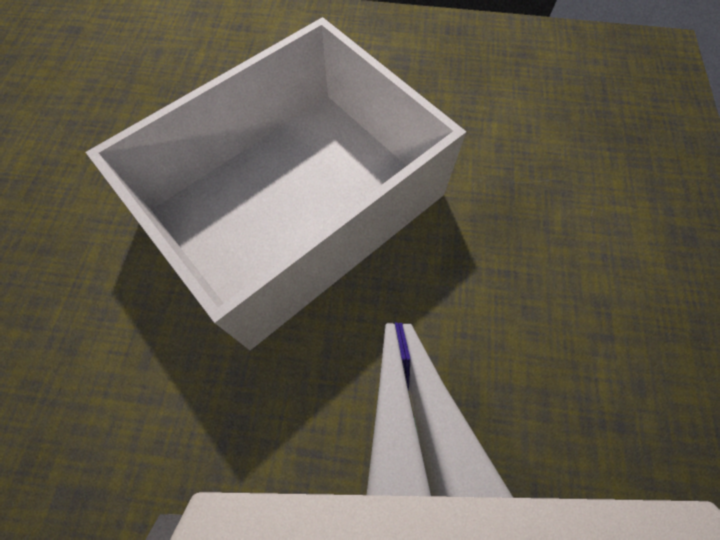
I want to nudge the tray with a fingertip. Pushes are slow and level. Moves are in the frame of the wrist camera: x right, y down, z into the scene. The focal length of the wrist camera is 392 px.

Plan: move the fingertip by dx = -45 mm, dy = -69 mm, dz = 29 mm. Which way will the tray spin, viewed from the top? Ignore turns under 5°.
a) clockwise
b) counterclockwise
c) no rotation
c
